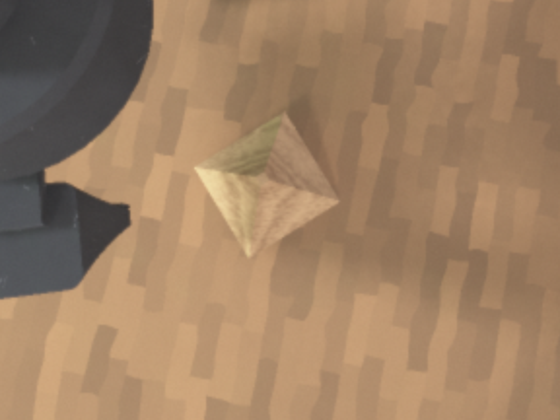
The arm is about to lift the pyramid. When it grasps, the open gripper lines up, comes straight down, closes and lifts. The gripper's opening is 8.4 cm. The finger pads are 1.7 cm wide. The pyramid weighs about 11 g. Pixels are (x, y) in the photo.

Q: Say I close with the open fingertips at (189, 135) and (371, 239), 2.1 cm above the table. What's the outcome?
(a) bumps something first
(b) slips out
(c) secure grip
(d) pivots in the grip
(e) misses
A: b
